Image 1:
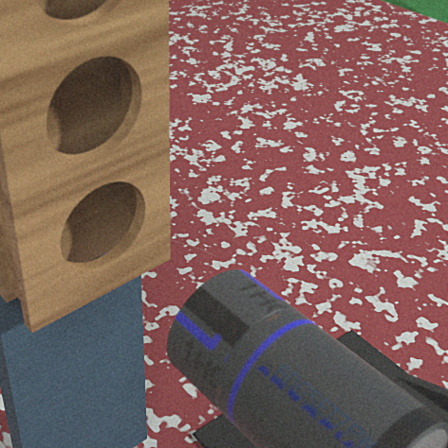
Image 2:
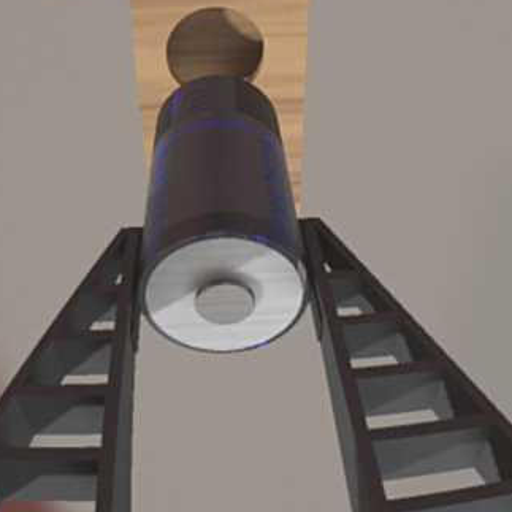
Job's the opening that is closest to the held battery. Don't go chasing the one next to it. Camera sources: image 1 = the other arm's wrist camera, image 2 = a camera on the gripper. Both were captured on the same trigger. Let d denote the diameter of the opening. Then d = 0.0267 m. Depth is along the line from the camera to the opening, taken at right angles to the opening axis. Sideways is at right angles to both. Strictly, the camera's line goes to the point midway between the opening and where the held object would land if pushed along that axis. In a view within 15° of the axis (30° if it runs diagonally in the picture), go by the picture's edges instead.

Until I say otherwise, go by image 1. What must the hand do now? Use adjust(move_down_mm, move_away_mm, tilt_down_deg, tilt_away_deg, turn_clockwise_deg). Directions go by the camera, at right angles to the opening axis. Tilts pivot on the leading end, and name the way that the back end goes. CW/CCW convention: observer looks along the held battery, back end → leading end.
adjust(0.3, 0.0, 1, 0, 0)
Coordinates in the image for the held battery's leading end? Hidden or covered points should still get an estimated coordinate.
[211, 319]
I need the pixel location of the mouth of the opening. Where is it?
[104, 227]
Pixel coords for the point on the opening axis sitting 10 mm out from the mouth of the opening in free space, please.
[127, 246]
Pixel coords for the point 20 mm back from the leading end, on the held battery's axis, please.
[278, 376]
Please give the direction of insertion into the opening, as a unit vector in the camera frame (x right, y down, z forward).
[-0.59, -0.43, 0.68]
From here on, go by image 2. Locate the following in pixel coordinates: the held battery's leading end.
[217, 129]
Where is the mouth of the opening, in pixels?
[215, 53]
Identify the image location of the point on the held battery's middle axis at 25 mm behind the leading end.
[219, 199]
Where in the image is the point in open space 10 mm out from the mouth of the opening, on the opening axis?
[215, 68]
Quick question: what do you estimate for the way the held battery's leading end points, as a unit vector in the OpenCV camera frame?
[-0.12, -0.62, 0.78]
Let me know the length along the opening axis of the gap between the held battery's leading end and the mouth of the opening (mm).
41 mm
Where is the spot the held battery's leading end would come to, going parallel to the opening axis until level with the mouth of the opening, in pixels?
[214, 54]
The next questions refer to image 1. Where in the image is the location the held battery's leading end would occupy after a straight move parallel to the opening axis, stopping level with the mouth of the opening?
[105, 226]
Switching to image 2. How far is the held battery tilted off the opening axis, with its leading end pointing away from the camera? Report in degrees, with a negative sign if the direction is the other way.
0
